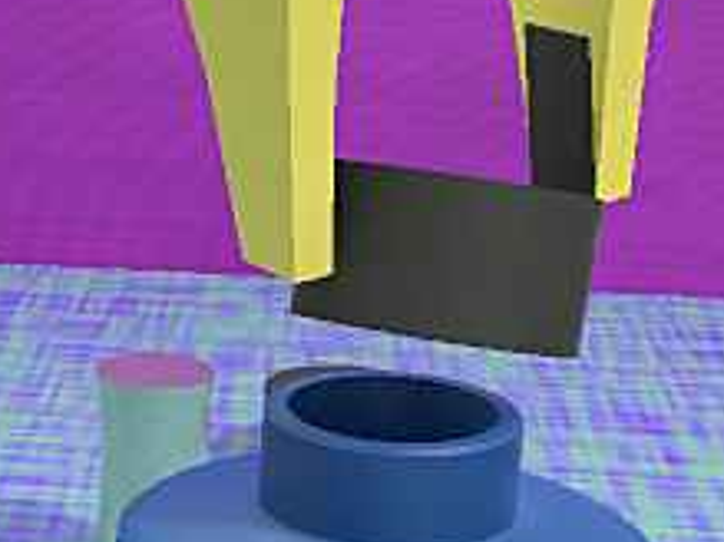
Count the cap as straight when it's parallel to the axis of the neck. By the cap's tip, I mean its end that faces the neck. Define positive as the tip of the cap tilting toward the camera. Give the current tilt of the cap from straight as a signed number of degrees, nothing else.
14

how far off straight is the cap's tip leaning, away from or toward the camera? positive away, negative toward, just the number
-14°

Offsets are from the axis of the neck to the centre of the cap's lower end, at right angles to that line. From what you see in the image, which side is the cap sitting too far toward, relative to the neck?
The right

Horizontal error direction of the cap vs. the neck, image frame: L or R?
R

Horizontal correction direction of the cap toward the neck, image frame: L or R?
L

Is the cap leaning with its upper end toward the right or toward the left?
Its upper end is leaning toward the right.

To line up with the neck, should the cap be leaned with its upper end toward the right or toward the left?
Its upper end should be leaned toward the left.

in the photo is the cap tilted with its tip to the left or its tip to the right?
left

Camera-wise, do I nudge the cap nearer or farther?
farther

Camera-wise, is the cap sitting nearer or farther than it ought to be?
nearer

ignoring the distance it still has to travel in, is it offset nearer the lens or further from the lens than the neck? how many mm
nearer the lens, 5.0 mm
